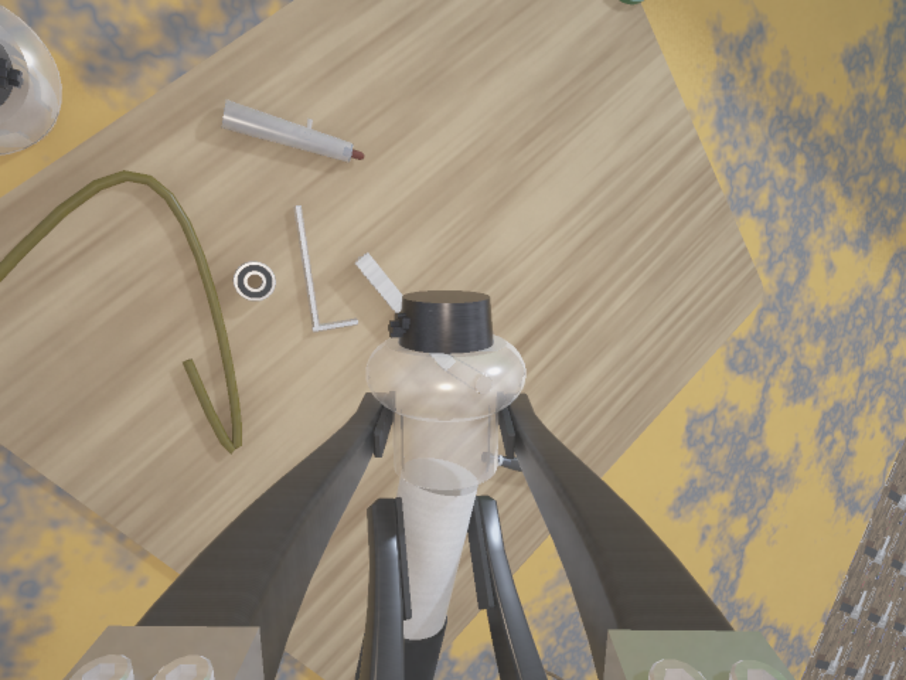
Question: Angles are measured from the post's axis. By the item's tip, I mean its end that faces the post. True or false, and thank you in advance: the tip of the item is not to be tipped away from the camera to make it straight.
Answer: True
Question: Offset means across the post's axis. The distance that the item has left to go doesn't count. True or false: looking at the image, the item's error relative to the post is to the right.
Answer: True
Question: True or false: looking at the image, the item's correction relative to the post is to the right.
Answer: False
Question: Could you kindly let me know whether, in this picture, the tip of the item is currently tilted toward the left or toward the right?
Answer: The tip is tilted toward the right.
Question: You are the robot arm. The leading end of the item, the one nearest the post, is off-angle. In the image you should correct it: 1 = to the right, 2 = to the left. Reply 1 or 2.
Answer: 2
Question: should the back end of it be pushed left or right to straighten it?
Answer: right
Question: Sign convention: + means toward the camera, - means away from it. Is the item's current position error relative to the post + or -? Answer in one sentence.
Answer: The error is +.
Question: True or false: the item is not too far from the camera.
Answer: True
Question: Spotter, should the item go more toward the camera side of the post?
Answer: No
